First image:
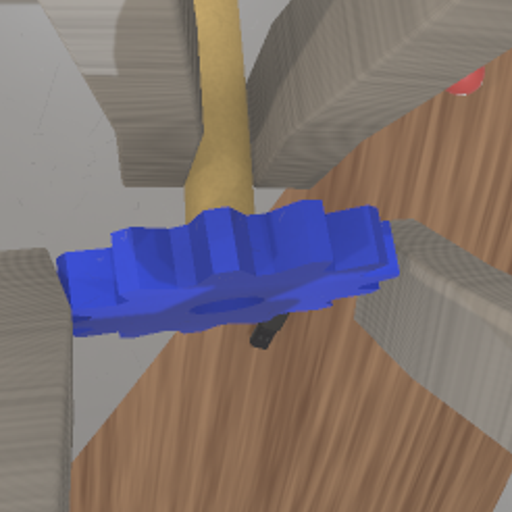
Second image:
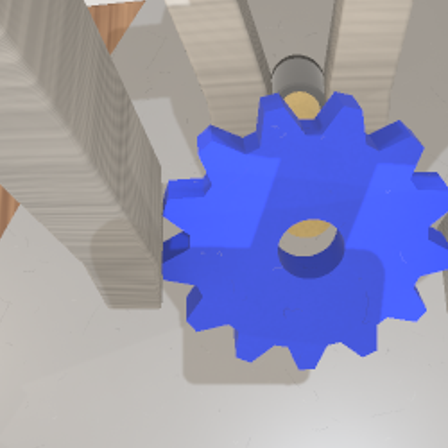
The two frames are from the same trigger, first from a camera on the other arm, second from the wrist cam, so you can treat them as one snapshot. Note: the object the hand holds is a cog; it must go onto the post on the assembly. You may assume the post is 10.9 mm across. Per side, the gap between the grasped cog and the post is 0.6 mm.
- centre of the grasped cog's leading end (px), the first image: x=218, y=254
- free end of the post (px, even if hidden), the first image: x=220, y=230
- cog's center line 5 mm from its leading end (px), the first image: x=223, y=285
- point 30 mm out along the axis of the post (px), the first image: x=227, y=425
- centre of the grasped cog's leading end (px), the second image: x=305, y=228
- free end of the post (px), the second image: x=305, y=212
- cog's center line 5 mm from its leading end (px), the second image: x=308, y=241
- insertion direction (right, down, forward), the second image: [0.14, -0.60, 0.79]
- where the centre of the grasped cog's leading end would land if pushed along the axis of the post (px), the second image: x=304, y=220
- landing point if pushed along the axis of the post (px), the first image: x=217, y=233

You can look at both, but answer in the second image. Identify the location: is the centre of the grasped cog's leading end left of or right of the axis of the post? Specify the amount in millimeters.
left, 0.2 mm

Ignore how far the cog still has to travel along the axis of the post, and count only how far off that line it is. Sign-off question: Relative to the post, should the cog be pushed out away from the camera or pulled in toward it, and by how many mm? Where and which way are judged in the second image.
In toward the camera, 1.7 mm

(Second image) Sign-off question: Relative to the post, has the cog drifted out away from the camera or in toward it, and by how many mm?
Out away from the camera, 1.7 mm

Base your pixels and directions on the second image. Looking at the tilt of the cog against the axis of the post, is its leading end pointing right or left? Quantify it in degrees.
left, 7 degrees
